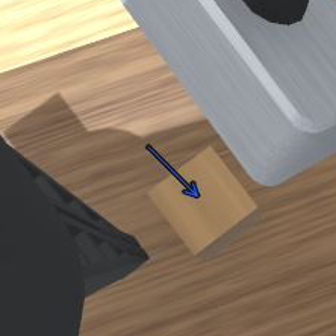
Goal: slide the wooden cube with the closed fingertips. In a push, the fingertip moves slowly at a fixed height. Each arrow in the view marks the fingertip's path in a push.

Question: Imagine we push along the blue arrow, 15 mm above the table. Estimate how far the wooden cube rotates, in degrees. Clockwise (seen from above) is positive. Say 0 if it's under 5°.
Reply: 0
